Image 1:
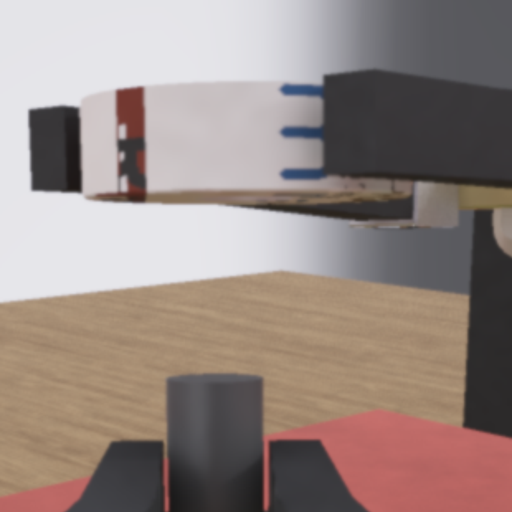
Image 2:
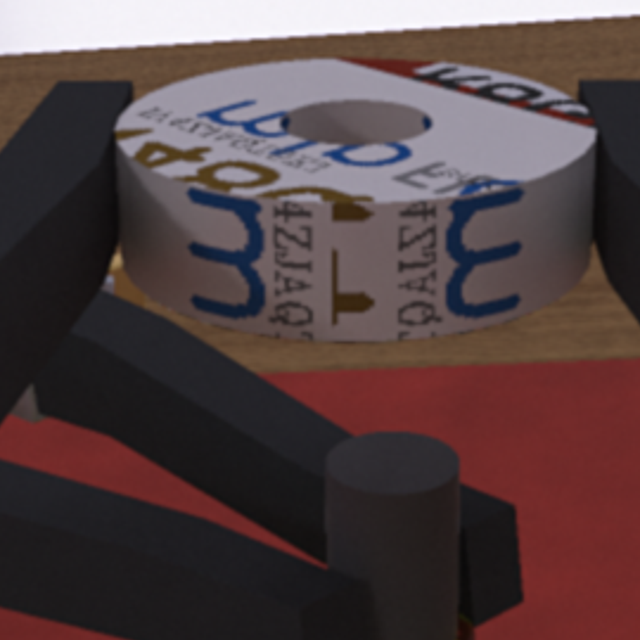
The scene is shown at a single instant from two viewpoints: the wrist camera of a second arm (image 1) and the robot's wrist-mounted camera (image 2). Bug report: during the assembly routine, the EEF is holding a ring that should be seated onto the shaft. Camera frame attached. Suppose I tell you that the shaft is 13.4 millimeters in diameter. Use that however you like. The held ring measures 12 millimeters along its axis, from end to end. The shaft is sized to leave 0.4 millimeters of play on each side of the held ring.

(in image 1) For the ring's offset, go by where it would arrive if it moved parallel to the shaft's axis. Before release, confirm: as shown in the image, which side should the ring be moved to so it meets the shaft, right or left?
Left
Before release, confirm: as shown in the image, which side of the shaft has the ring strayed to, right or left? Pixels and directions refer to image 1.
Right
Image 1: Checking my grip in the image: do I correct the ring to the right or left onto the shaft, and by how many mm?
Left, 4.8 mm
